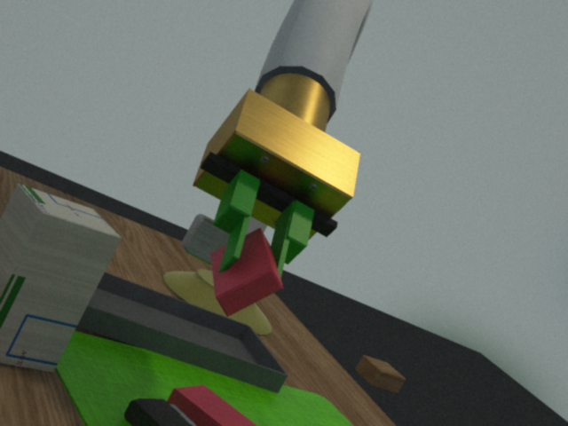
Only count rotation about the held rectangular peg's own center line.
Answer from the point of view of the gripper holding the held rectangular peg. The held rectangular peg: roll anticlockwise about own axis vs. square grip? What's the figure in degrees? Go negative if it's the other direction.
31.7
